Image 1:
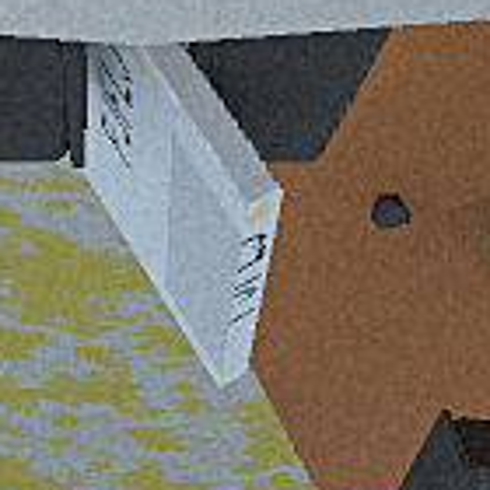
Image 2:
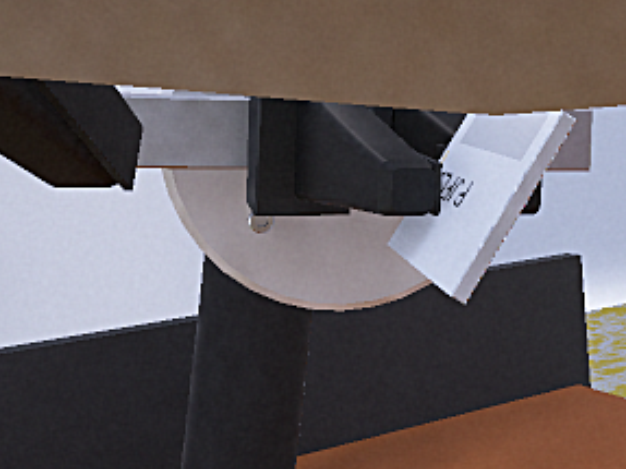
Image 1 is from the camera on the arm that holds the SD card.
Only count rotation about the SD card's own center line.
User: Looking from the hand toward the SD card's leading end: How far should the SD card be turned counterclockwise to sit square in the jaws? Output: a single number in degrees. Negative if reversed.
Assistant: -31

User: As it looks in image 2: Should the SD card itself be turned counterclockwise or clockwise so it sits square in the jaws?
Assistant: counterclockwise

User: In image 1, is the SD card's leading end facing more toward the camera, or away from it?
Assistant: away

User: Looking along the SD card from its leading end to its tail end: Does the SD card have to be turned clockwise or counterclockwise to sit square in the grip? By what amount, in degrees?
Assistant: counterclockwise, 31°
